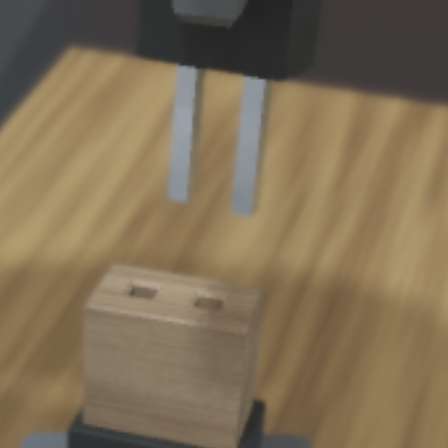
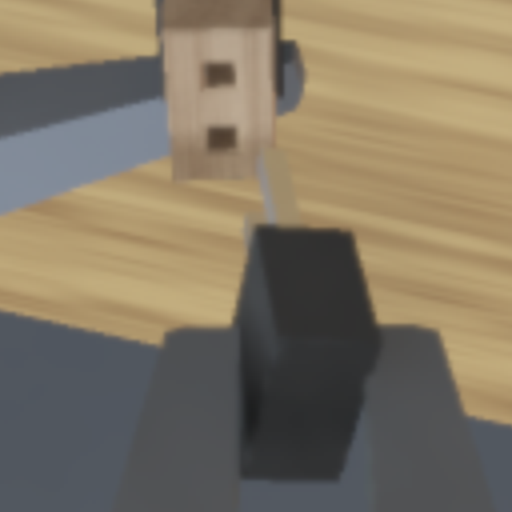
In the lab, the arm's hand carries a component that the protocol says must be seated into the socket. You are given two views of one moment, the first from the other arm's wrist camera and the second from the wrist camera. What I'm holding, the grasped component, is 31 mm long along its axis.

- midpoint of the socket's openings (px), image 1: [175, 295]
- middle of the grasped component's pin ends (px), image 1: [212, 205]
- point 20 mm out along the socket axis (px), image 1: [184, 130]
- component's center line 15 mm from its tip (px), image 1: [224, 72]
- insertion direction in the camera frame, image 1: [-0.04, 0.84, 0.53]
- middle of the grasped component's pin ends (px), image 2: [263, 190]
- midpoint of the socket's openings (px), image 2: [221, 109]
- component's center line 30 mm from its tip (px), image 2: [308, 406]
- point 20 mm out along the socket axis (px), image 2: [224, 232]
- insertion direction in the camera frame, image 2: [-0.04, -0.61, 0.79]
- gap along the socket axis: 10.2 mm
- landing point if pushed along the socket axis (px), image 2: [259, 130]
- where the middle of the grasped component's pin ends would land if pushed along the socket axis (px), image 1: [207, 284]
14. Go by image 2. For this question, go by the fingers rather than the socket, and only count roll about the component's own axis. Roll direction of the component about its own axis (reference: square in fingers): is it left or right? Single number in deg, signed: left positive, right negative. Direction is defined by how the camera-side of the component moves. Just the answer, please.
-12
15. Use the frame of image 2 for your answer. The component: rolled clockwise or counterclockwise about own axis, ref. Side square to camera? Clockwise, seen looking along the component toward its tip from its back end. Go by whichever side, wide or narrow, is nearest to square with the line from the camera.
clockwise
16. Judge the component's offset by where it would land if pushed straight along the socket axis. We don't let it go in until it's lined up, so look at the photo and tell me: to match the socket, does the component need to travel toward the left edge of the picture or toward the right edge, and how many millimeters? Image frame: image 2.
Toward the left edge, 3.9 mm
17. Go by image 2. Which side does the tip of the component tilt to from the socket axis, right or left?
left
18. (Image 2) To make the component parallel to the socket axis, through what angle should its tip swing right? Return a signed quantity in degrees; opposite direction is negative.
5
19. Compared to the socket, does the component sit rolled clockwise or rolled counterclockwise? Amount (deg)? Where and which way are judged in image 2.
clockwise, 12 degrees
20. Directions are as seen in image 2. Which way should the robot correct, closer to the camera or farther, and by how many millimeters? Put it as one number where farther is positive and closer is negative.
-2.9 mm
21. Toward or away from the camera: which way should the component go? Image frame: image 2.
Toward the camera
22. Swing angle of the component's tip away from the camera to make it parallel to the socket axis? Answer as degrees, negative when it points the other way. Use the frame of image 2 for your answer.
0
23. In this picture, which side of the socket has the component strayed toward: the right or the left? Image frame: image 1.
It has strayed toward the right.
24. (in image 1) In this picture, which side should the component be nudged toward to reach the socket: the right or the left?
It should be nudged toward the left.
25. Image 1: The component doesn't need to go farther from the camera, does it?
No, it doesn't.
